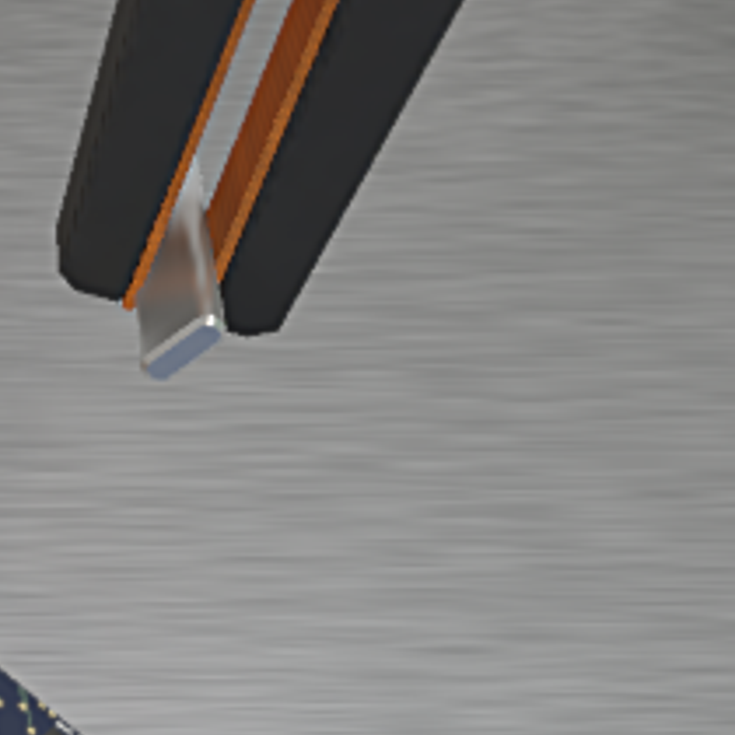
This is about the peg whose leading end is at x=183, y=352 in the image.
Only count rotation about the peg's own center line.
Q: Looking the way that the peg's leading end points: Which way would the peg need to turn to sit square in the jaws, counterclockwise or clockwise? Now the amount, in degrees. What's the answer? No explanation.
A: Clockwise, 30°
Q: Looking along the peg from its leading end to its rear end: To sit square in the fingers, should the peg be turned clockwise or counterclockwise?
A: Counterclockwise
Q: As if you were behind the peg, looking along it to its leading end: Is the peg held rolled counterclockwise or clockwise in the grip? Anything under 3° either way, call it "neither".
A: Counterclockwise
